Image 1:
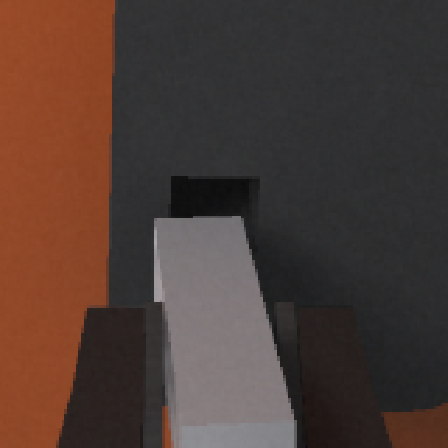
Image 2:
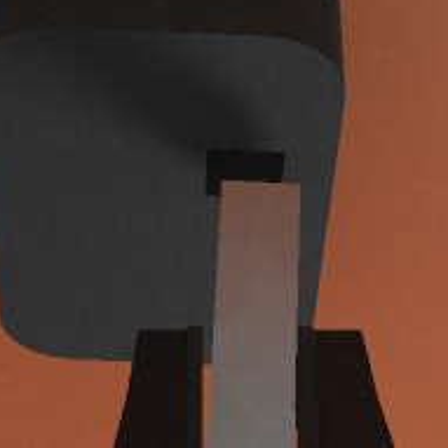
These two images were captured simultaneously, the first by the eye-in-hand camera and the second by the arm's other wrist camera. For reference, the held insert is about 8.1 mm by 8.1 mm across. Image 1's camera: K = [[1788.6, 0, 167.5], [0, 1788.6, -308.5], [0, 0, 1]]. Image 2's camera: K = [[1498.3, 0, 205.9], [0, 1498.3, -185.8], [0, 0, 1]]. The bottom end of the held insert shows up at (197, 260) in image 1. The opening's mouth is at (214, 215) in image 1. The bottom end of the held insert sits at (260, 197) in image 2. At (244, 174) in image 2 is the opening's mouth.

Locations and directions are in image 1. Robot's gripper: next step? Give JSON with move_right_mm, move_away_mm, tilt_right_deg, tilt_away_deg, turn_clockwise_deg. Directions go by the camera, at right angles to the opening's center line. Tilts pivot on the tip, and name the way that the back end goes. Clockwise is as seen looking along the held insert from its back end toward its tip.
{"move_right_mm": 1.8, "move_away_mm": -1.7, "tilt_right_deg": -3, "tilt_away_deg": 14, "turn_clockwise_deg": 2}
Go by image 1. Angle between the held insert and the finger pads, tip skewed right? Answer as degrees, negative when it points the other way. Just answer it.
-3.5
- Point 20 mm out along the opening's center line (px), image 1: (226, 359)
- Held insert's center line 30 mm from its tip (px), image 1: (228, 421)
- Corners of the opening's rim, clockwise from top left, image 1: (171, 176), (260, 177), (256, 253), (168, 252)
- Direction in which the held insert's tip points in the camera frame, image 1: [-0.06, -0.09, 0.99]
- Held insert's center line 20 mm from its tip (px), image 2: (252, 393)
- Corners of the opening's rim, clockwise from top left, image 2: (207, 149), (285, 152), (280, 199), (204, 195)
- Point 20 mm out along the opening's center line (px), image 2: (242, 343)
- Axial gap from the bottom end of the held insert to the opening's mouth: 4.2 mm
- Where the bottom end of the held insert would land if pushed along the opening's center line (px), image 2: (260, 164)
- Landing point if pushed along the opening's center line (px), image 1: (195, 232)
